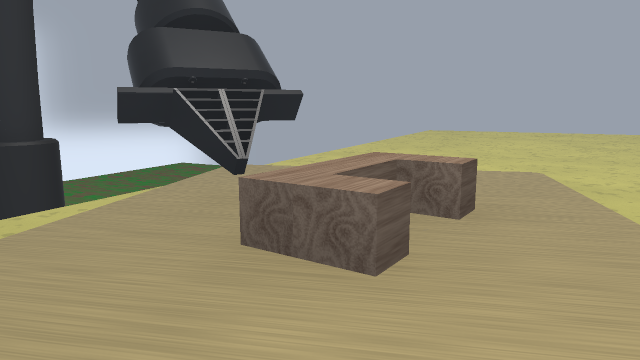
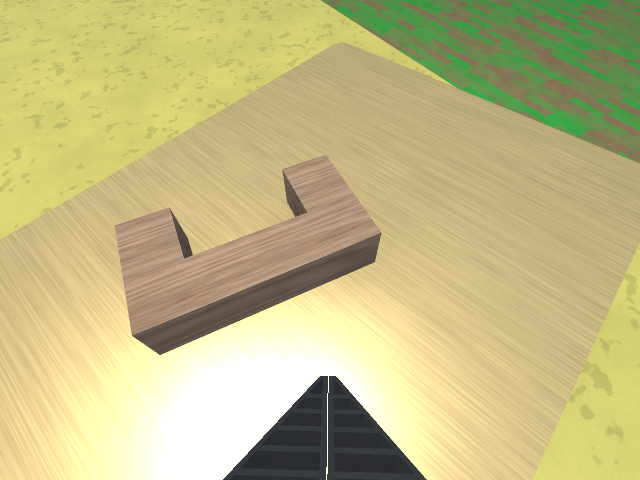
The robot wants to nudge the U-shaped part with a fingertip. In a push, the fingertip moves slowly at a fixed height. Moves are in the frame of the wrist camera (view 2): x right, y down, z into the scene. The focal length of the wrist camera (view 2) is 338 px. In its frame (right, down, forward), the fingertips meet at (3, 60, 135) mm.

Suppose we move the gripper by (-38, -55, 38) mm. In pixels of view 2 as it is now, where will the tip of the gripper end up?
(252, 250)

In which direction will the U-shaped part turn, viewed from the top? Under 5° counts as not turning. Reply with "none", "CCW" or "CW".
none

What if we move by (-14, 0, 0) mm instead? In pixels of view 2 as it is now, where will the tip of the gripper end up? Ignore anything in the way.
(292, 389)

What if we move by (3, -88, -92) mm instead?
(364, 18)

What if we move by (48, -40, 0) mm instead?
(448, 289)

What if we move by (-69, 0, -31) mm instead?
(108, 433)
